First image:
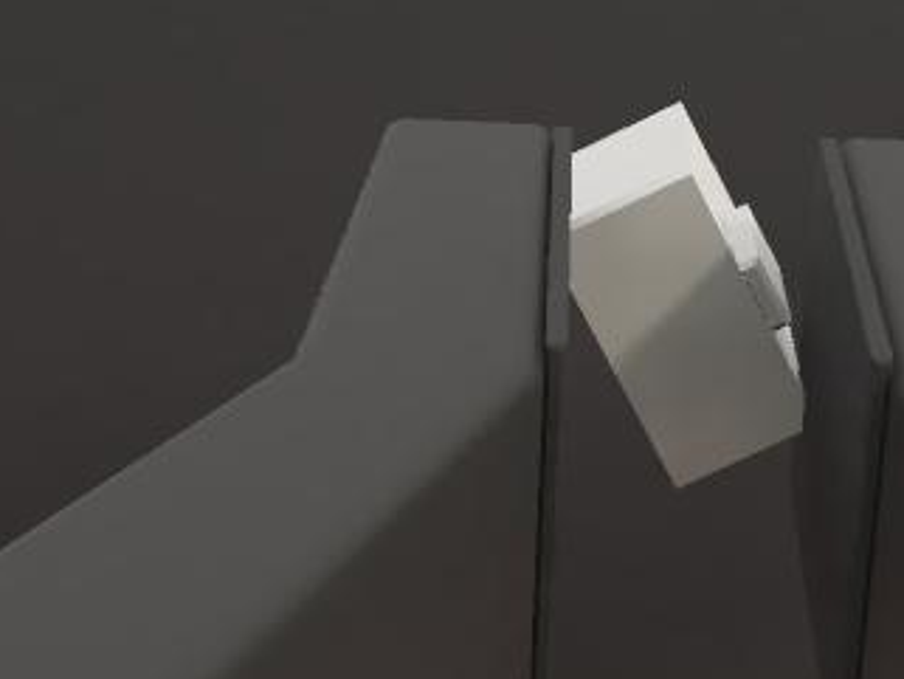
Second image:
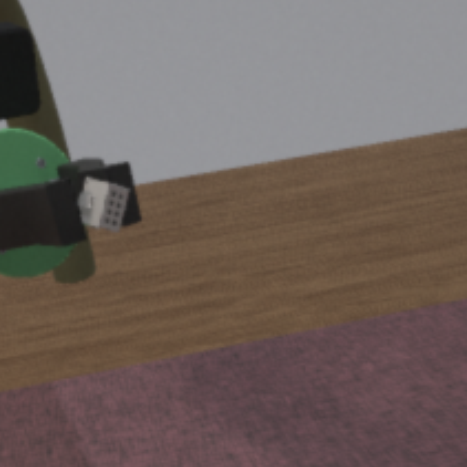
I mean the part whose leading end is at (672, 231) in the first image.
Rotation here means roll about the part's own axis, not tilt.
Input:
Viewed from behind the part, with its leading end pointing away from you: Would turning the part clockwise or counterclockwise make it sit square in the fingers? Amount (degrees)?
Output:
clockwise, 29°
